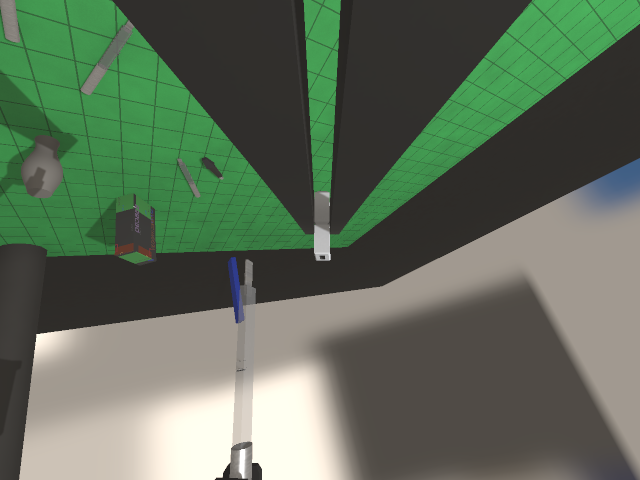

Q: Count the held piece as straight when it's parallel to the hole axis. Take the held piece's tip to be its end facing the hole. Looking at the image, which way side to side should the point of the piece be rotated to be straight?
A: Right

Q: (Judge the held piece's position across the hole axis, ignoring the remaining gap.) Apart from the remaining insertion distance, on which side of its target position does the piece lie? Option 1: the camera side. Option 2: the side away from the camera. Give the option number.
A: 2

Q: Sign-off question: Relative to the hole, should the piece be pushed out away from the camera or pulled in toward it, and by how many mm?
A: In toward the camera, 8 mm

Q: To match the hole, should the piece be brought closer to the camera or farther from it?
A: Closer

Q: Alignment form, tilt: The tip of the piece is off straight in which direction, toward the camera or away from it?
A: The tip is off straight by 2° away from the camera.

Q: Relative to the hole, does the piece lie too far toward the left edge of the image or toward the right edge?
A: It lies too far toward the left edge.

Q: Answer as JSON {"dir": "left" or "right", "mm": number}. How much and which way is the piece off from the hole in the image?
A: {"dir": "left", "mm": 26}
